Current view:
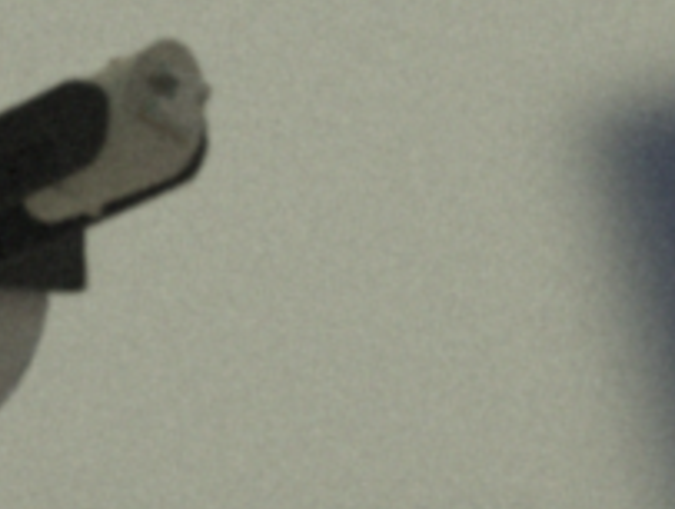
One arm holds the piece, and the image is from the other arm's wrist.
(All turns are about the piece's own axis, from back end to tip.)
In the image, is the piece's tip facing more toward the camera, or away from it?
toward
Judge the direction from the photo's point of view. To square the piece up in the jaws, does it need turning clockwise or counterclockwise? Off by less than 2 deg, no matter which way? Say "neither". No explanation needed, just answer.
counterclockwise
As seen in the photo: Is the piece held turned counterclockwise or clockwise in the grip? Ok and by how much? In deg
clockwise, 19 deg
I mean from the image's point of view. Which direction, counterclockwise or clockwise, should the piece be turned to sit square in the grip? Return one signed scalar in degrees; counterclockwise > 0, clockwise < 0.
19
